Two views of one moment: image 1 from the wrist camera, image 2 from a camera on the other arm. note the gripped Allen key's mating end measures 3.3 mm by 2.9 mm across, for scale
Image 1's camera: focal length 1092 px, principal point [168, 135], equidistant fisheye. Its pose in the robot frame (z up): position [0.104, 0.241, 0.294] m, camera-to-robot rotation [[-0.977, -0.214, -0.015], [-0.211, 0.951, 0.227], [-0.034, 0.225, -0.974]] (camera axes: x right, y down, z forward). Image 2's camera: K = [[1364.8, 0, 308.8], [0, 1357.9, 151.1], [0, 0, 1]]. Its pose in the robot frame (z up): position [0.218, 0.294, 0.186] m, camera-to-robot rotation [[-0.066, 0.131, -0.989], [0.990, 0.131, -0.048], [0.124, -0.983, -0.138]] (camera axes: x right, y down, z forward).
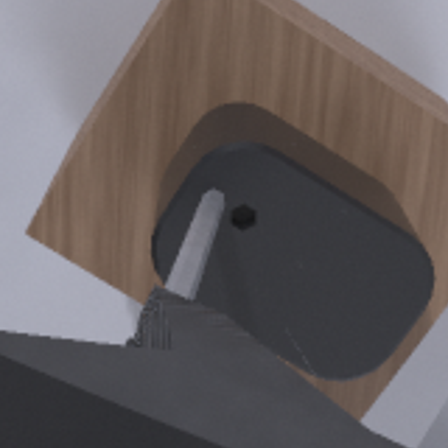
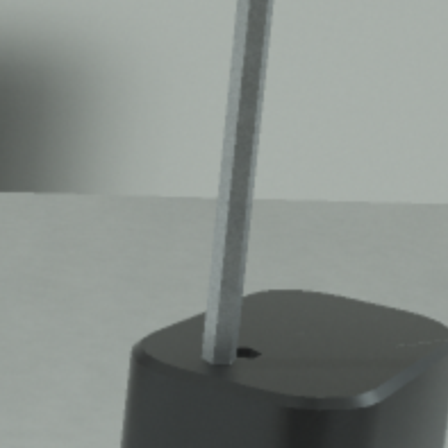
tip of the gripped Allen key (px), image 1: [214, 199]
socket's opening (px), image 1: [243, 217]
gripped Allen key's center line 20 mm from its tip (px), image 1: [198, 241]
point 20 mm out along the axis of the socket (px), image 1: [248, 266]
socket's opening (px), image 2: [241, 352]
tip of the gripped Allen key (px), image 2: [218, 360]
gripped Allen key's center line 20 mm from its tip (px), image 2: [239, 158]
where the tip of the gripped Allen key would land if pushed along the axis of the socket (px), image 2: [218, 363]
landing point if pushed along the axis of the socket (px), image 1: [214, 199]

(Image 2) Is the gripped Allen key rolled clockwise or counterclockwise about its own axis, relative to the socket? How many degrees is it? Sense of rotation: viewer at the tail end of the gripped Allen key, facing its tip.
Can't tell exactly from this view: somewhere between 4° clockwise and 24° counterclockwise. I'd look again from closer, or from another side.

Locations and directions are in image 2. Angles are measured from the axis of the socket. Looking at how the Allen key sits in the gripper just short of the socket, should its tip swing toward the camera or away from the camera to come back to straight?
Its tip should swing 6° toward the camera.

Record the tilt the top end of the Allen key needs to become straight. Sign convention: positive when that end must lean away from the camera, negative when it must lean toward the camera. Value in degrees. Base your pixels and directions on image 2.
6°

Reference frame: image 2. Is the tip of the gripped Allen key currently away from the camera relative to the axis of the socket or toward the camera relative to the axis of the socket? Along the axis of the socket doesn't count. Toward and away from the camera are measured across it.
toward

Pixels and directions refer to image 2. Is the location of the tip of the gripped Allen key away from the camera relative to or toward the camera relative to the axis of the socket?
toward

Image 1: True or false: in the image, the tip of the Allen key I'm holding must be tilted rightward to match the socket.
False

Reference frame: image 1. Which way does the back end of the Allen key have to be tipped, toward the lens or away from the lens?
Away from the lens
